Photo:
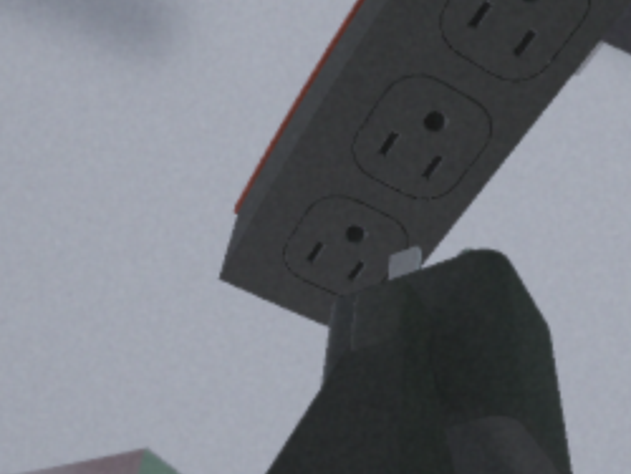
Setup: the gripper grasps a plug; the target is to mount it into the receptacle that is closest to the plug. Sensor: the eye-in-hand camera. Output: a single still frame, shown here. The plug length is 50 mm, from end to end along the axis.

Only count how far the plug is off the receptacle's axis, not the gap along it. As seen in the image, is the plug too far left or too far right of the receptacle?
Too far right
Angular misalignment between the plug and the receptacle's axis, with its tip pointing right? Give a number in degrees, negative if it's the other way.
4
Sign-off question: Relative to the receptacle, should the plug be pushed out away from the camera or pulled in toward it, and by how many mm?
In toward the camera, 8 mm
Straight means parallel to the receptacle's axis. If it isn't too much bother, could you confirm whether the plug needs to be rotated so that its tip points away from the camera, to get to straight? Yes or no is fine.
Yes
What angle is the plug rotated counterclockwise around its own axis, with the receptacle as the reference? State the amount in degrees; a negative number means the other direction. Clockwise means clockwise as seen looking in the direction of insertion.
-31
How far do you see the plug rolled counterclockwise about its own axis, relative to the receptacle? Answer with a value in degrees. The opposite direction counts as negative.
-31
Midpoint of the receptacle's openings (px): x=422, y=140
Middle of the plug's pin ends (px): x=442, y=264
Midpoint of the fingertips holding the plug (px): x=449, y=373
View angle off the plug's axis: 43°
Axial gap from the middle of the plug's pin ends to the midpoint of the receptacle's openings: 38 mm
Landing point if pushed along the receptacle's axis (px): x=432, y=167
